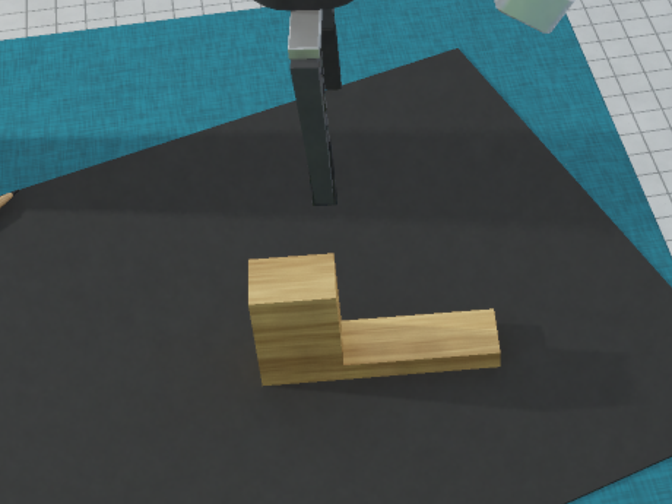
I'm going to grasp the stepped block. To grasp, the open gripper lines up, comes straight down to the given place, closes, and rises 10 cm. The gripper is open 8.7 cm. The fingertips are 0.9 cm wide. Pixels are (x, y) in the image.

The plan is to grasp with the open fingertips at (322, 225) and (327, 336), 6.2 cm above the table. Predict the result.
It's held firmly, and lifts cleanly.
